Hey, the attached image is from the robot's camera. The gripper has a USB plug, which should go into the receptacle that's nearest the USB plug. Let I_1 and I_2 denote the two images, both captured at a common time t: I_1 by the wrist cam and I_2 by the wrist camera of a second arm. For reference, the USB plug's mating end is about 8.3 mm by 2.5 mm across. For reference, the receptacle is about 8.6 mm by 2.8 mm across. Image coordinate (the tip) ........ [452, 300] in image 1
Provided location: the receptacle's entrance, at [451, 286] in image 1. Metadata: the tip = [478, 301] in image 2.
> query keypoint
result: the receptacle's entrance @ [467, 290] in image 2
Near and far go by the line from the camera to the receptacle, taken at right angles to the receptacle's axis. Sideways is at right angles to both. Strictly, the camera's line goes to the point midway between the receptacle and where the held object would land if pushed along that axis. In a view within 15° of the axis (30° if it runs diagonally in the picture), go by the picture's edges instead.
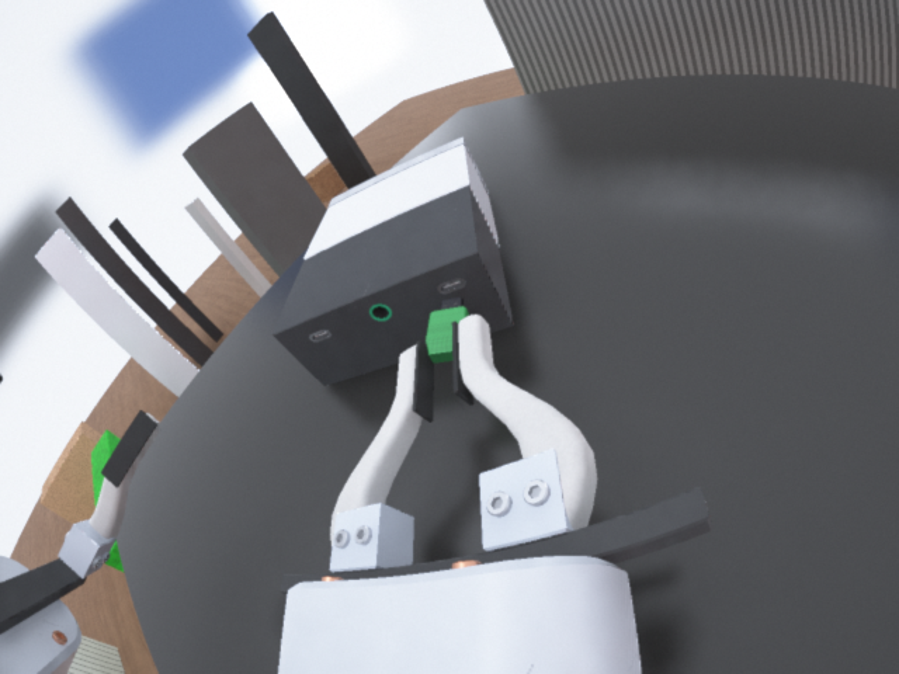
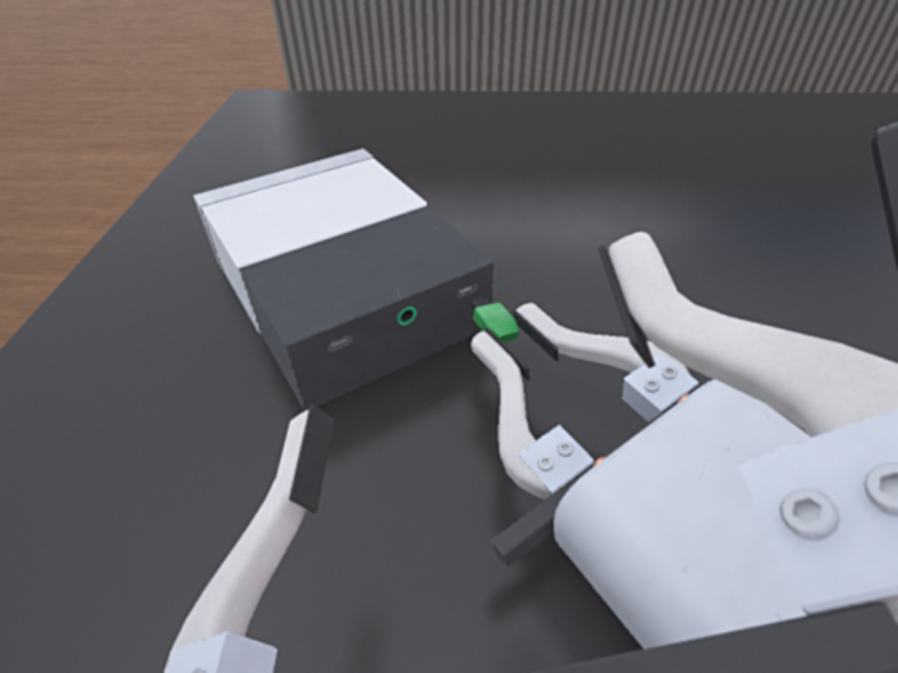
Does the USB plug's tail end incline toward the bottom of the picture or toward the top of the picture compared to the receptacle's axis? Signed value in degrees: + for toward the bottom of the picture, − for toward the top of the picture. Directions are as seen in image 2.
5
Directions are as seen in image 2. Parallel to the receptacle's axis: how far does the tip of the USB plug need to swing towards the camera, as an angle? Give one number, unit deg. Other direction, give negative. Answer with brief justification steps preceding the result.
Tip at [478, 301]
20 mm back along its center line: [501, 329]
If it were straight, that would be at [506, 327]
The difference has a component of 1.8 px nearer to the camera
At about 1.39 px/mm, that's 1.8 / 1.39 = 1.3 mm
Its tail end leans asin(1.3 / 20) = 4° that way, so its tip points further from the camera
Final answer: 4
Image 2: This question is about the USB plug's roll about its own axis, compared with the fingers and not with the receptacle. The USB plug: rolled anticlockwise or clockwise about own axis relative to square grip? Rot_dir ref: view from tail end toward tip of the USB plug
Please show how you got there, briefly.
Across its tip, its midline runs from [470, 303] to [486, 299]
Square in the fingers, that would run from [470, 305] to [486, 296]
So it's rolled about 19° clockwise
Final answer: Clockwise
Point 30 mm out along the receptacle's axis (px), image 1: [453, 344]
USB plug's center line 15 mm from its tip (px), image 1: [448, 332]
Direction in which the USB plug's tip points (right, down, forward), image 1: [0.10, -0.72, 0.68]
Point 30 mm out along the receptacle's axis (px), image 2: [508, 329]
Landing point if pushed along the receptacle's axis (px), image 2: [467, 290]
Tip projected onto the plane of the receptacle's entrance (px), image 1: [451, 285]
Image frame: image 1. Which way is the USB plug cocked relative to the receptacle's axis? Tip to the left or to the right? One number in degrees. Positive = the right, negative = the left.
6
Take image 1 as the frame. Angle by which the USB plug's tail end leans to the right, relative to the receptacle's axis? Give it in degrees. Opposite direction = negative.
-6
